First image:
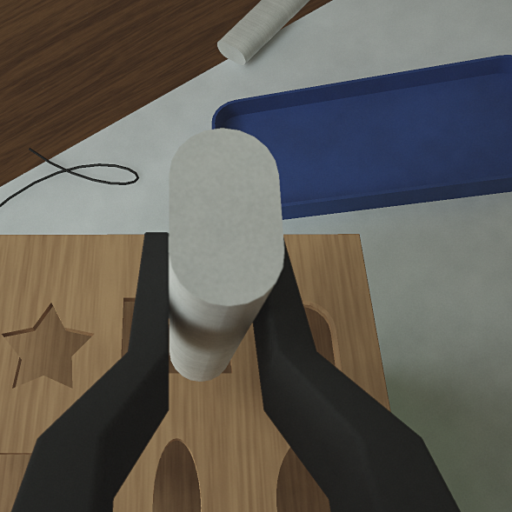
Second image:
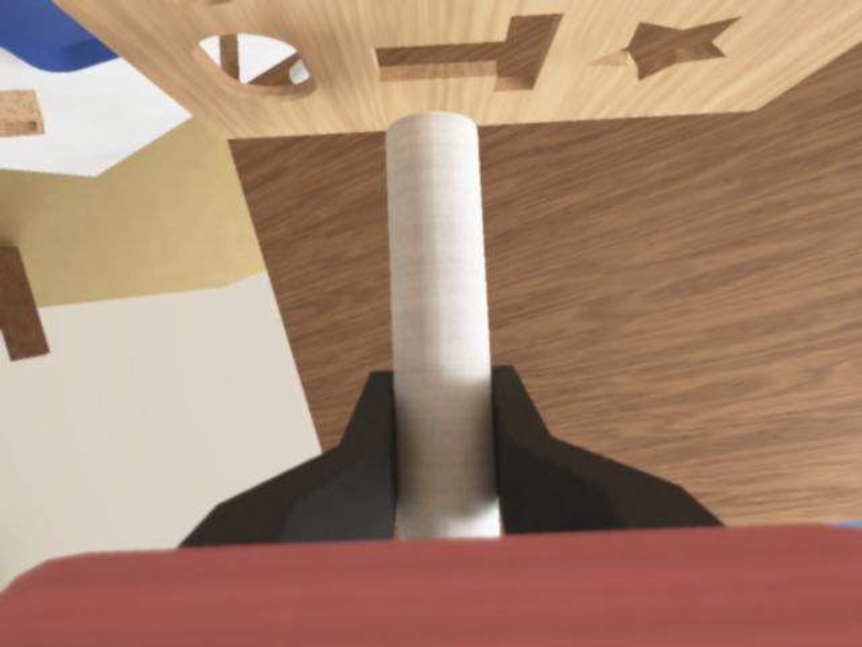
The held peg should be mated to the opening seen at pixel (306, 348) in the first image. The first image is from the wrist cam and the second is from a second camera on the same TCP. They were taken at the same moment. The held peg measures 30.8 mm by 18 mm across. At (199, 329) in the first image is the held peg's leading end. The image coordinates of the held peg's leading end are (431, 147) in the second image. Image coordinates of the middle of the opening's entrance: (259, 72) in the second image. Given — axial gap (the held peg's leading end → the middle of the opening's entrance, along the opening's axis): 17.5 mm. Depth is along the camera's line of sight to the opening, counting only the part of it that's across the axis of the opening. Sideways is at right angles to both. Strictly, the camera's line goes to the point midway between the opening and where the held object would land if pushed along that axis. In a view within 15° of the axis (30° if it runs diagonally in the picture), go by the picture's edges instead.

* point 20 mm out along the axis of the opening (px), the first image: (319, 326)
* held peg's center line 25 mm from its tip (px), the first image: (204, 309)
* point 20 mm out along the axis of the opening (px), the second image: (264, 168)
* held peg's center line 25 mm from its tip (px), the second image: (437, 264)
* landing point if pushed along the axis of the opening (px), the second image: (427, 63)
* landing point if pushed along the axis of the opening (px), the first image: (197, 348)
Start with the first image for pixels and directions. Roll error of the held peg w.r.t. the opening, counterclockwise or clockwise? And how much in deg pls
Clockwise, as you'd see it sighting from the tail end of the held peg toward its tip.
0 degrees
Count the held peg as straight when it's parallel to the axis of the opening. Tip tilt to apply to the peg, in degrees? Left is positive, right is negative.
-3°
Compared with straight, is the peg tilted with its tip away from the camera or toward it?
It's tilted with its tip away from the camera.
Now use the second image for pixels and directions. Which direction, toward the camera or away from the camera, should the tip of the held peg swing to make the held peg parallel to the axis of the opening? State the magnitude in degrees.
8 degrees toward
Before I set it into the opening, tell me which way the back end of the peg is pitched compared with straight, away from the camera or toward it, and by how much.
Toward the camera by 8°
